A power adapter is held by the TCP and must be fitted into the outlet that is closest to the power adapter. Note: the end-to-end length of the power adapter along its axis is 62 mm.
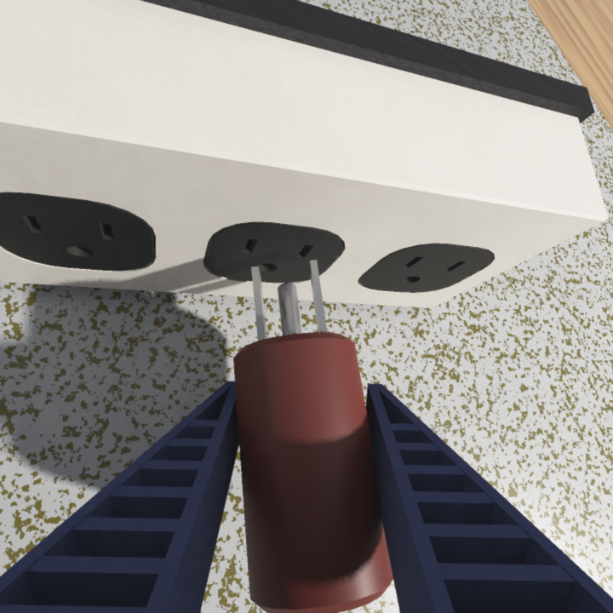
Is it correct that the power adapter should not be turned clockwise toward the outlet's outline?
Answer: No
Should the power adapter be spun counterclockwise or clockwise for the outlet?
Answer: Clockwise
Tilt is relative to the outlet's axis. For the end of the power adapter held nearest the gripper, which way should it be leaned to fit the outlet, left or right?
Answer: left
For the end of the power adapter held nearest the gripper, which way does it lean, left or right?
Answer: right
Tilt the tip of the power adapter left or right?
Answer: Right
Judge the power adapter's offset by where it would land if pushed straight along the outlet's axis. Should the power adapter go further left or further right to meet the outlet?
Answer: left
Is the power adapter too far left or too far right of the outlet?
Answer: right
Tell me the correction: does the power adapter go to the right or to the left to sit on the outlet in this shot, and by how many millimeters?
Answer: To the left, 3.0 millimeters
